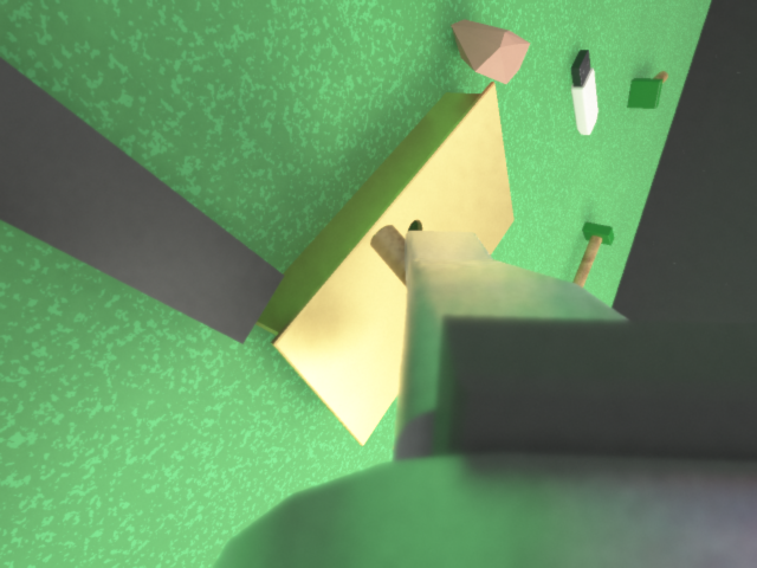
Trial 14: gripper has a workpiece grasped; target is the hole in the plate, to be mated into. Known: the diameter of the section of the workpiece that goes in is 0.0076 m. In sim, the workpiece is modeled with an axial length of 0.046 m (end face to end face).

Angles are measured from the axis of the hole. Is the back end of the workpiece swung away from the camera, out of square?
Yes
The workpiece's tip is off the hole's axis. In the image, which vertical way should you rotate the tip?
Down
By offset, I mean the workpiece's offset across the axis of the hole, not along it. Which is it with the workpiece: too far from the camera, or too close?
Too close to the camera, 20.8 mm.
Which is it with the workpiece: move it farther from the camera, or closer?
Move it farther from the camera, 20.8 mm.
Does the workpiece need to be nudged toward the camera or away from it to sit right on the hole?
Away from it
